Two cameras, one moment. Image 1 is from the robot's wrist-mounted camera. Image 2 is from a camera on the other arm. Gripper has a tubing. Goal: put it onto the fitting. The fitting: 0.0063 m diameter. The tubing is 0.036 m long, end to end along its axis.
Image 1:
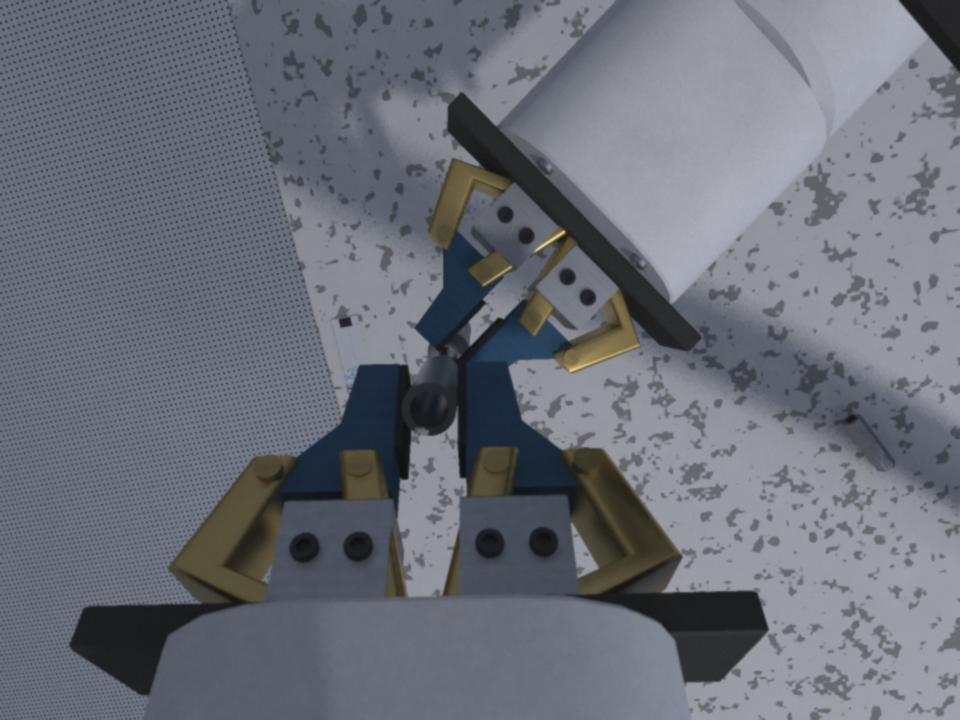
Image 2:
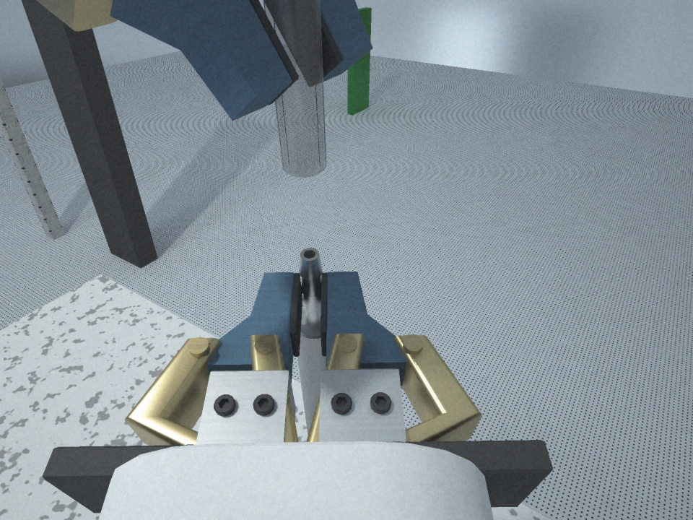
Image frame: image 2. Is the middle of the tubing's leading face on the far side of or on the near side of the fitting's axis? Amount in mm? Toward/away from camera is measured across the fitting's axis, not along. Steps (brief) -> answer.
Leading end at [304, 165], fitting at [309, 254]
Gap along the axis ≈ 27.1 mm
Pushed straight on, it lands at [311, 256]
Its miss has a component of 2.0 px to the near side
Scale that way ≈ 2.64 px/mm
Offset = 2.0 / 2.64 = 0.8 mm
Answer: Near side, 0.8 mm

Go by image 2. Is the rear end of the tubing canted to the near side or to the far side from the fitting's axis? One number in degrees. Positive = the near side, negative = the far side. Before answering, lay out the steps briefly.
If it were straight, the tubing would be seen about 58° from end-on
It's seen about 58° from end-on
Its rear end leans 58 - 58 = 0°
Answer: 0

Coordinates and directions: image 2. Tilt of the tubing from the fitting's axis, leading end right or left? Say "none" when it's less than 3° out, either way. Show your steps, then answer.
Leading end at [304, 165]
30 mm back along its center line: [292, 14]
If it were straight, that would be at [293, 14]
The difference has a component of 0.4 px left
At about 5.84 px/mm, that's 0.4 / 5.84 = 0.1 mm
Its rear end leans asin(0.1 / 30) = 0° that way
Answer: none
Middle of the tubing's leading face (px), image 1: [439, 376]
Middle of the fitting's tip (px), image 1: [444, 363]
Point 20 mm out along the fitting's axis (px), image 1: [440, 375]
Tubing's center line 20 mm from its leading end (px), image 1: [434, 392]
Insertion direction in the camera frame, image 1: [-0.01, -0.14, 0.99]
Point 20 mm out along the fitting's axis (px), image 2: [304, 190]
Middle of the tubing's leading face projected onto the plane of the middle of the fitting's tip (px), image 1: [445, 360]
